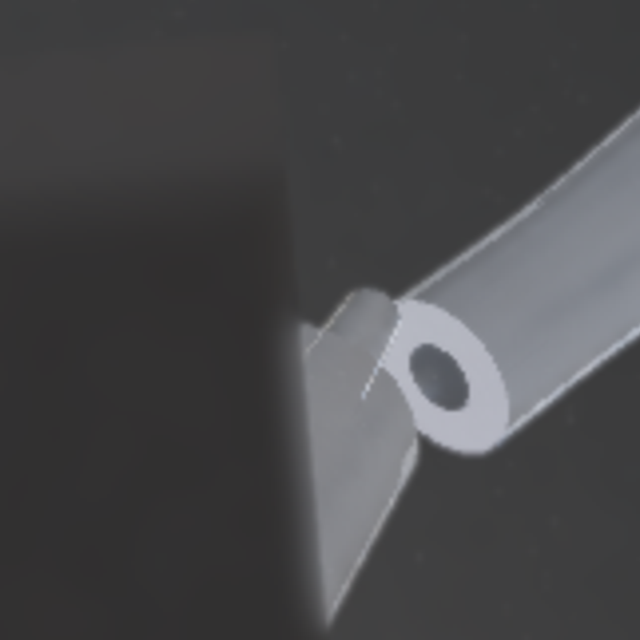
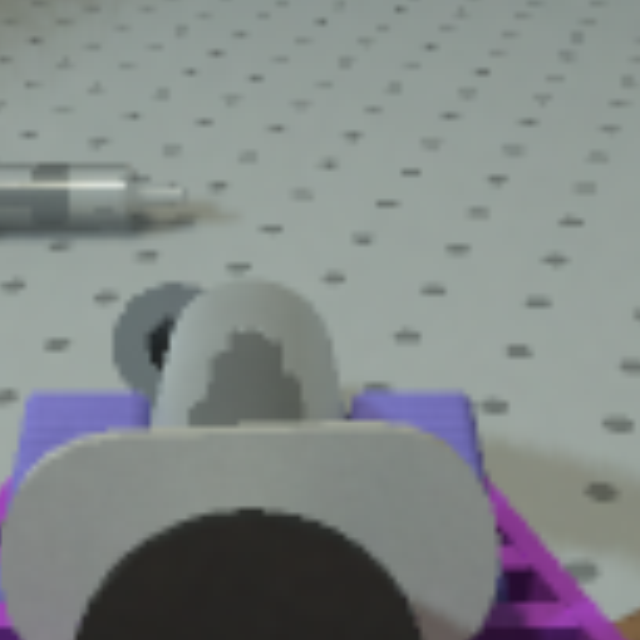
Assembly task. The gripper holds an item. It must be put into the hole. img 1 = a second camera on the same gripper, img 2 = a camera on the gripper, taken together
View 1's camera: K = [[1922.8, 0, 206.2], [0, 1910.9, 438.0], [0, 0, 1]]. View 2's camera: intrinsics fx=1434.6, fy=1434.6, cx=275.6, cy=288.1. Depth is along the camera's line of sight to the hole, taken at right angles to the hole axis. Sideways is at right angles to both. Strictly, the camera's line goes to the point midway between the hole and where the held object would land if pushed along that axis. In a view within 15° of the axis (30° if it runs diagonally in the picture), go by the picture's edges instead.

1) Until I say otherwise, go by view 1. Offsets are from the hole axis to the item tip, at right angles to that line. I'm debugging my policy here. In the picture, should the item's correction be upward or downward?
Downward

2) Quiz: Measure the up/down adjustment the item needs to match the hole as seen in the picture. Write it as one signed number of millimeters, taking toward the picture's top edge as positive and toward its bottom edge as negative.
-6.3 mm

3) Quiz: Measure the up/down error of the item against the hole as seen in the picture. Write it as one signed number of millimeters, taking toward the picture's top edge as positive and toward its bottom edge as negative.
+6.3 mm

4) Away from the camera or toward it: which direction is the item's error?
Toward the camera.

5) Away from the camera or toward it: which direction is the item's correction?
Away from the camera.

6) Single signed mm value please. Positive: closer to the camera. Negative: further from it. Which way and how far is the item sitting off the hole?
4.8

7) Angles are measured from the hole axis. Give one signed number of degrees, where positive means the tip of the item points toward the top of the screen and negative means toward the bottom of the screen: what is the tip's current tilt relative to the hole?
15

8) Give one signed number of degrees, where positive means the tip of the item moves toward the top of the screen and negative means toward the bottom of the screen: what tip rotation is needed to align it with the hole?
-15

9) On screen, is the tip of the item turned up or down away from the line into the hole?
up

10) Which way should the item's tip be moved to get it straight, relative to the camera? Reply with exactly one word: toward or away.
toward
